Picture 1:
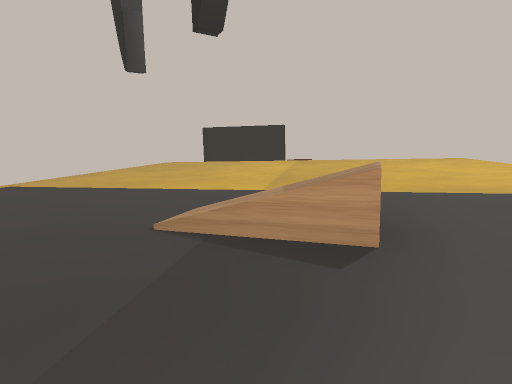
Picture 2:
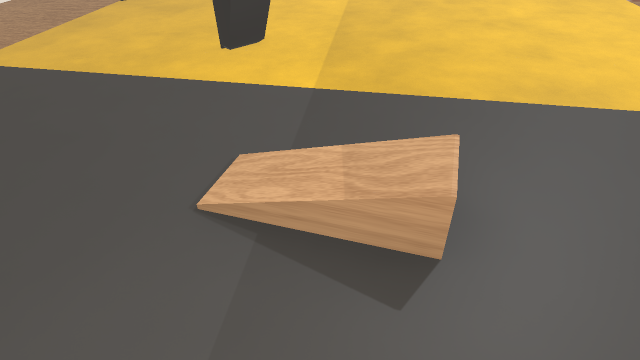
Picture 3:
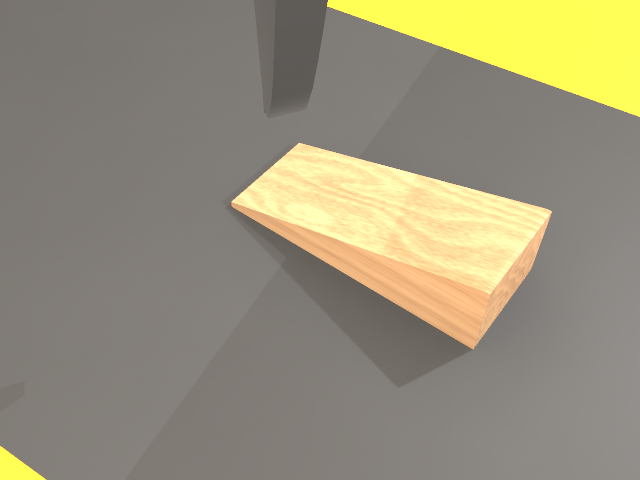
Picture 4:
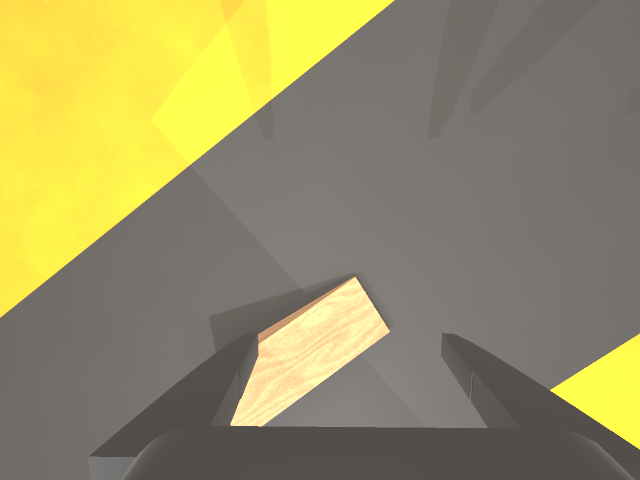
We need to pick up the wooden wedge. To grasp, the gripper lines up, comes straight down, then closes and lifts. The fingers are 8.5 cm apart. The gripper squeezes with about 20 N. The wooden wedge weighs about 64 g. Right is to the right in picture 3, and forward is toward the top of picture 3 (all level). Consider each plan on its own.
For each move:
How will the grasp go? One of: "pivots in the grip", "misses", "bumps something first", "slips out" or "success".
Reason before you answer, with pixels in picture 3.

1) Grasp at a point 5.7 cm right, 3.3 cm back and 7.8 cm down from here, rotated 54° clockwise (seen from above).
Open fingertips: (340, 335) and (448, 190)
Their height above the table: 1.4 cm
Way in: clear.
The fingers overlap it by 1.2 cm from their tips.
Width at the pads: 4.7 cm
Once gripped, the pads press on it head-on.
Weight: about 64 g
Center of mass: (412, 237), 0.1 cm horizontally from the middle of where it's gripped
The pads can hold that.
Answer: success

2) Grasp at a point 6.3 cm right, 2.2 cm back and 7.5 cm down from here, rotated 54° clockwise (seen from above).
Open fingertips: (357, 302) and (461, 164)
Their height above the table: 1.7 cm
Way in: clear.
The fingers overlap it by 0.8 cm from their tips.
Width at the pads: 4.7 cm
Once gripped, the pads press on it head-on.
Weight: about 64 g
Center of mass: (412, 237), 0.0 cm horizontally from the middle of where it's gripped
The pads can hold that.
Answer: success

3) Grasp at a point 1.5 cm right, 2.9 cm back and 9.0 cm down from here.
Open fingertips: (257, 195) and (328, 353)
Their height above the table: 0.1 cm
Way in: a finger hits the wooden wedge at (269, 186).
Answer: bumps something first

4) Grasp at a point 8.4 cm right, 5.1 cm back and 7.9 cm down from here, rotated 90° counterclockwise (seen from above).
Open fingertips: (368, 329) and (572, 262)
Their height above the table: 1.3 cm
Way in: clear.
The fingers overlap it by 2.1 cm from their tips.
They meet a corner or a slope.
That's too steep for friction to hold.
Answer: slips out

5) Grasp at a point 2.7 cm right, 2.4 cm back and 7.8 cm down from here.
Open fingertips: (285, 166) and (364, 321)
Their height above the table: 1.4 cm
Way in: clear.
The fingers overlap it by 0.5 cm from their tips.
They meet a corner or a slope.
That's too steep for friction to hold.
Answer: slips out

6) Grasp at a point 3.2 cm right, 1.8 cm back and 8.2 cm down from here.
Open fingertips: (297, 164) and (376, 315)
Their height above the table: 1.0 cm
Way in: clear.
The fingers overlap it by 1.2 cm from their tips.
They meet a corner or a slope.
That's too steep for friction to hold.
Answer: slips out

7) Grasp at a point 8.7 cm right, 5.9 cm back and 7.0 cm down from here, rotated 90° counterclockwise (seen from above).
Open fingertips: (381, 335) and (592, 265)
Their height above the table: 2.2 cm
Way in: clear.
The fingers overlap it by 1.3 cm from their tips.
They meet a corner or a slope.
That's too steep for friction to hold.
Answer: slips out

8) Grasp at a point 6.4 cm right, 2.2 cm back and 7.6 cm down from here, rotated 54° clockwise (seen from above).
Open fingertips: (360, 304) and (463, 166)
Their height above the table: 1.6 cm
Way in: clear.
The fingers overlap it by 1.0 cm from their tips.
Width at the pads: 4.7 cm
Once gripped, the pads press on it head-on.
Weight: about 64 g
Center of mass: (412, 237), 0.1 cm horizontally from the middle of where it's gripped
The pads can hold that.
Answer: success
